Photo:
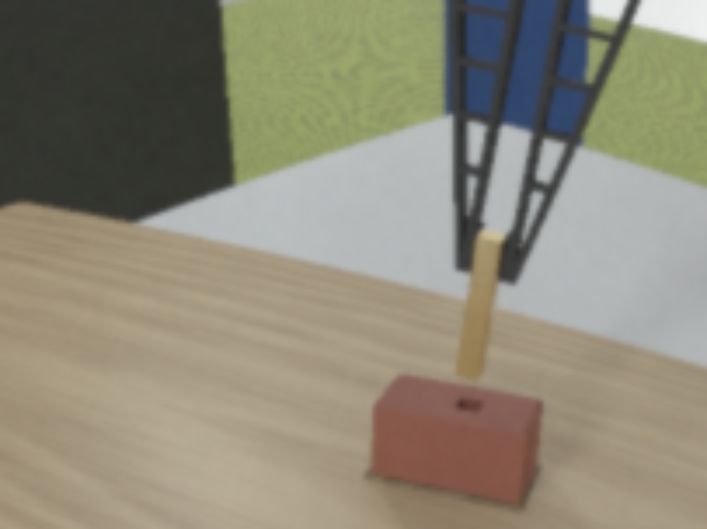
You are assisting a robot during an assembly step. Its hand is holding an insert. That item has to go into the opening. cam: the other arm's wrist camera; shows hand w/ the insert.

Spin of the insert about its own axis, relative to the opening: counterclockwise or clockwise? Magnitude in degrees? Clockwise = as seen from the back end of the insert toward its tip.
Unclear from this view: probably between 28° clockwise and 36° counterclockwise. I'd look again from closer, or from another side.

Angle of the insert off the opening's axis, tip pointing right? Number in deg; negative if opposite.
-5

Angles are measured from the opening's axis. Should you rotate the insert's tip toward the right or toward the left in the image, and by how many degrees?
Toward the right, 5°

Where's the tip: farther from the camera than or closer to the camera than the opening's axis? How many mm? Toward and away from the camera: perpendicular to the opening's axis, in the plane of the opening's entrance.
Hard to tell from this view: probably between 5.0 mm closer and 6.0 mm farther. A closer look or another angle would help.
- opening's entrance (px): [469, 404]
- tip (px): [469, 373]
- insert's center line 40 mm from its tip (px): [488, 255]
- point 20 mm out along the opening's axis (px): [473, 346]
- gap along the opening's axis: 11.1 mm
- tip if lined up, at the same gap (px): [471, 373]
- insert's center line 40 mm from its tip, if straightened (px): [476, 250]
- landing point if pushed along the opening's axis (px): [467, 404]
